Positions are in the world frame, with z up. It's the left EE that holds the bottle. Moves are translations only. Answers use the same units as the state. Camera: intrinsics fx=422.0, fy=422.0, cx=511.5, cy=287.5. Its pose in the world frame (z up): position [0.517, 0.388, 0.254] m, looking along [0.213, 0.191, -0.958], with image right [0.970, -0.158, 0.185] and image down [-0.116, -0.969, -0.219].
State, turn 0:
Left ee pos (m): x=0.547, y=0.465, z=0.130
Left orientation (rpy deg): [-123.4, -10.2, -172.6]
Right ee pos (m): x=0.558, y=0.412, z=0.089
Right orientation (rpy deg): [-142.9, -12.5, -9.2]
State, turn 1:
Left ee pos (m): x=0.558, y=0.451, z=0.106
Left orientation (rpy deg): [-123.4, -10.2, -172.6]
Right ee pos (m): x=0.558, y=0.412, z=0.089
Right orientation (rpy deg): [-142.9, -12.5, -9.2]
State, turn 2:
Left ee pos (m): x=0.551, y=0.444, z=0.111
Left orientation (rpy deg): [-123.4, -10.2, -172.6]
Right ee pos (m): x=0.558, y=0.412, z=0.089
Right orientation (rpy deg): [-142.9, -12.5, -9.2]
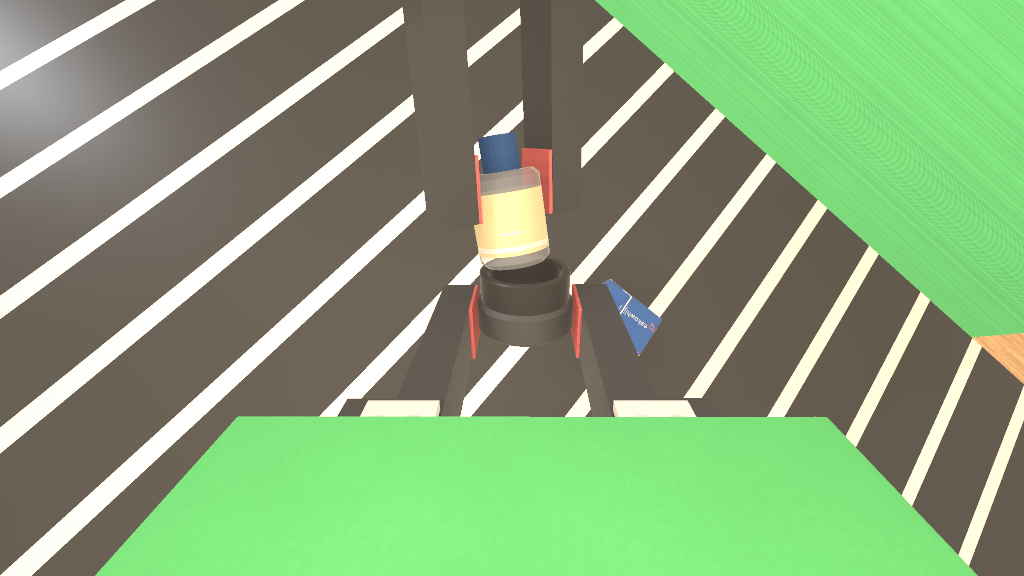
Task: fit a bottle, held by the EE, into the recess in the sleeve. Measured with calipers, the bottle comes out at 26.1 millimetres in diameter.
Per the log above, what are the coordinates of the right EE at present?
x=0.558, y=0.412, z=0.089
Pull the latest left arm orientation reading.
[-123.4, -10.2, -172.6]
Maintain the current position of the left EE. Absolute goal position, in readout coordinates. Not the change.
x=0.551, y=0.444, z=0.111
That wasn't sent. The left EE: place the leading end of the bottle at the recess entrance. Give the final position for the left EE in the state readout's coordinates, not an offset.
x=0.554, y=0.441, z=0.109
